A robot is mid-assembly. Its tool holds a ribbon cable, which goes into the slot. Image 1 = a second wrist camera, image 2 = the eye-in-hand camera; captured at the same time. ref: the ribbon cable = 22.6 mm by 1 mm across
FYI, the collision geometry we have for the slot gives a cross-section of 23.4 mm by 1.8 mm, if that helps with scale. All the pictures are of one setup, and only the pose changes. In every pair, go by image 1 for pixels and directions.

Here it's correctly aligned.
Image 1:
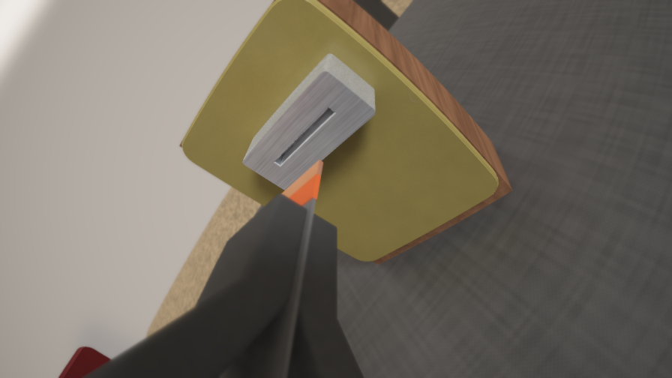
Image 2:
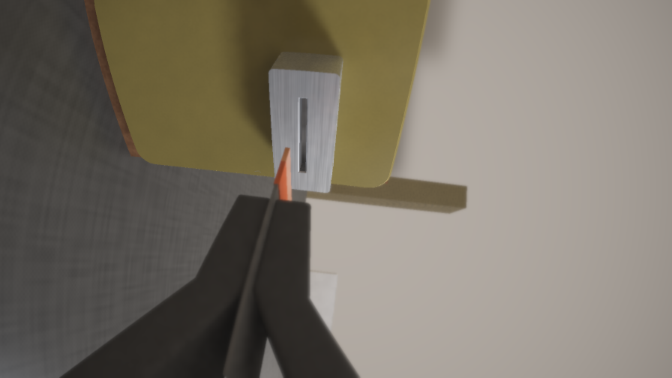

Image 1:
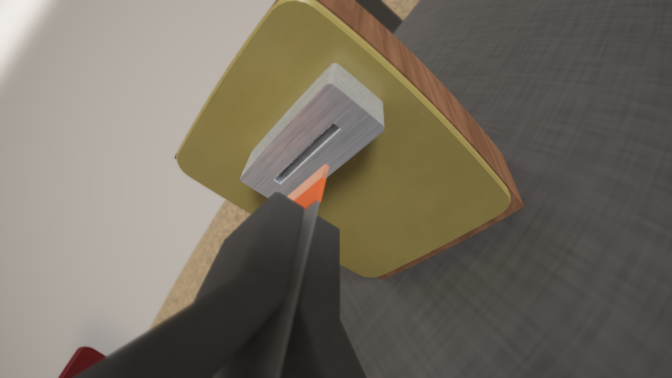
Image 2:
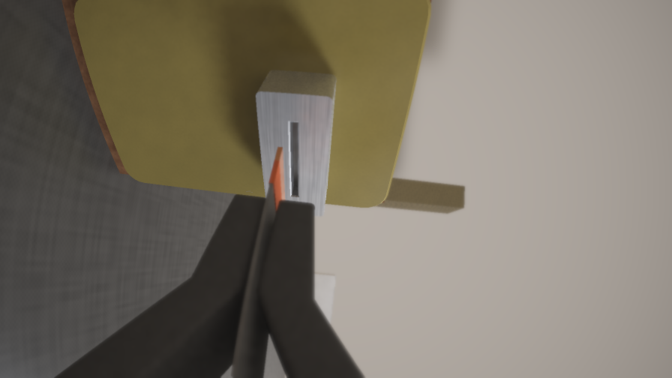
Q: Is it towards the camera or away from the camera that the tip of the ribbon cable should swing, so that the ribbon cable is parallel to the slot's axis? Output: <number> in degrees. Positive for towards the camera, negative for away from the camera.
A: 1

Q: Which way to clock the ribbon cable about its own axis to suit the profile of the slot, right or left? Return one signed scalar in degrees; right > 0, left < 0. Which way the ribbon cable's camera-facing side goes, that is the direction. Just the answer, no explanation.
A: 0

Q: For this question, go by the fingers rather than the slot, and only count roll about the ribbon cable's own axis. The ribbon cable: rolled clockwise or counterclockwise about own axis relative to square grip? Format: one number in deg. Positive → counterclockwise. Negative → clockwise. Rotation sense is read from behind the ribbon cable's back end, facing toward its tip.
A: 0
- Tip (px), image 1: (294, 193)
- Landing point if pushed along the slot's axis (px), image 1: (302, 162)
